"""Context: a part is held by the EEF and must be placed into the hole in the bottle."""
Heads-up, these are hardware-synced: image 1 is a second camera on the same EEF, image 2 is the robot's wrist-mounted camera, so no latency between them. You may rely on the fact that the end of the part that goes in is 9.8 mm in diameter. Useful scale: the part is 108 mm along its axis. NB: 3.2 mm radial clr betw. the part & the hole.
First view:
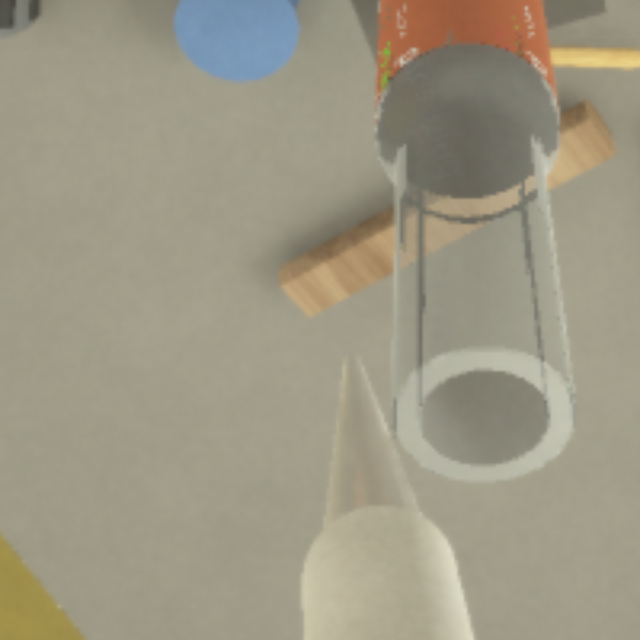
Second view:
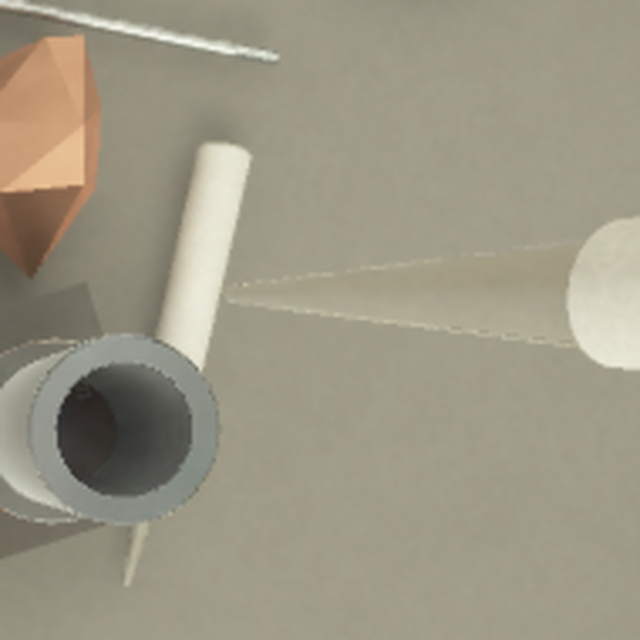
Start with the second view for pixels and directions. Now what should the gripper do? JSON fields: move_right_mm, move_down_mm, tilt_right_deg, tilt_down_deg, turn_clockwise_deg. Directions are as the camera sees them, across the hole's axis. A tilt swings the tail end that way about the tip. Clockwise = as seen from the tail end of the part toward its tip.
{"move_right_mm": -11.7, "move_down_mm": 15.8, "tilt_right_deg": -23, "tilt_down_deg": -5, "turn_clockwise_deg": 0}
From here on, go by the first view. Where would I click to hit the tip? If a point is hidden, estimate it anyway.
[352, 361]
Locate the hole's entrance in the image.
[484, 419]
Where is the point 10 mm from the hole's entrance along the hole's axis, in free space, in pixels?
[487, 479]
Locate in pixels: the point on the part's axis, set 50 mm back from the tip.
[377, 556]
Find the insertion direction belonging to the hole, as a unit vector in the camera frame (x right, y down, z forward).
[0.00, -0.56, 0.83]
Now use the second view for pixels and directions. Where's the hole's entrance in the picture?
[124, 429]
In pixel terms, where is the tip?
[230, 294]
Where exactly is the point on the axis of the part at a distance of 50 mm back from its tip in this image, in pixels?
[588, 293]
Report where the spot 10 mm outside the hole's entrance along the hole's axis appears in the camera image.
[140, 429]
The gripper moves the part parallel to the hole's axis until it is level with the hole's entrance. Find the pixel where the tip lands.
[225, 296]
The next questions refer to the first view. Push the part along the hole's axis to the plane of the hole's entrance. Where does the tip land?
[352, 347]
